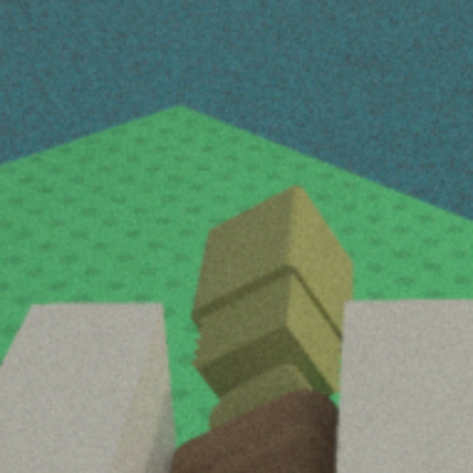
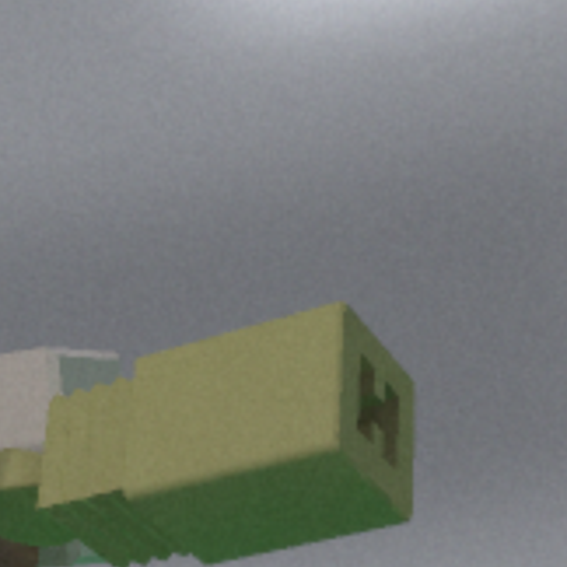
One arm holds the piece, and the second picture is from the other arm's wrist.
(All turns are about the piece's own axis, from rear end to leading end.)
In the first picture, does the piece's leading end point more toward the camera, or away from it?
away

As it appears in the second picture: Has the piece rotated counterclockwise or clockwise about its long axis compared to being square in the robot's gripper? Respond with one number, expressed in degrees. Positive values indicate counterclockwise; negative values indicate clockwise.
-29.0

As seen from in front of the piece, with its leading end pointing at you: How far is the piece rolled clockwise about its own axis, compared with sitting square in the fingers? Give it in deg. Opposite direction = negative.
29.0

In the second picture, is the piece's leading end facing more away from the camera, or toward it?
toward

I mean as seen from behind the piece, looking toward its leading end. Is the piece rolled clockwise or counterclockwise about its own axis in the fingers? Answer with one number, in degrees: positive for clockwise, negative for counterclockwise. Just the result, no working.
-29.0
